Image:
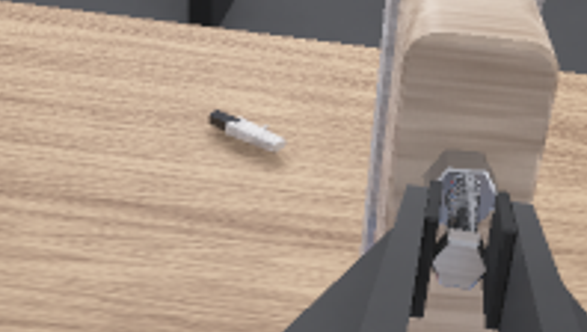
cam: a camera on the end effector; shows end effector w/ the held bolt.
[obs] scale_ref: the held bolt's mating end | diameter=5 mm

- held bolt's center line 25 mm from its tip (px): [459, 258]
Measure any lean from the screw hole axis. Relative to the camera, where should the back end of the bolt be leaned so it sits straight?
Away from the camera
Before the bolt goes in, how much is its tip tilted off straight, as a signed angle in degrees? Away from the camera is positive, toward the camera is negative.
+8°
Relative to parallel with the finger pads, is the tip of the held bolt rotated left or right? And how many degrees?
0 degrees
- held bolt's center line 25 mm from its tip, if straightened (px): [476, 276]
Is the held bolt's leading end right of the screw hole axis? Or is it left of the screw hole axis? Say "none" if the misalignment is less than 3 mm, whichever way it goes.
none
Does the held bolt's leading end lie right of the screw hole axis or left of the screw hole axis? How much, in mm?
right, 1 mm
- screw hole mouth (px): [462, 199]
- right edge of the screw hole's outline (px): [480, 197]
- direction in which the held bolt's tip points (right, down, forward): [0.03, -0.42, 0.91]
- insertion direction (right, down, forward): [-0.07, -0.53, 0.85]
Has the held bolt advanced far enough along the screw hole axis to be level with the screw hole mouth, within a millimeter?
yes
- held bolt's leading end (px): [465, 186]
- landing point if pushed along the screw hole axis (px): [465, 184]
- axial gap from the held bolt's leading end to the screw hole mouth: 1 mm
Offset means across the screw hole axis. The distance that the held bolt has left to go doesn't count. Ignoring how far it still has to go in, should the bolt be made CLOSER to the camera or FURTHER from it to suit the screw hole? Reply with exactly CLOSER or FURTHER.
FURTHER
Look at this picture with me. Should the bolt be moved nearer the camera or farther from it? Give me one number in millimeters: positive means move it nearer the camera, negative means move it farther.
-3 mm
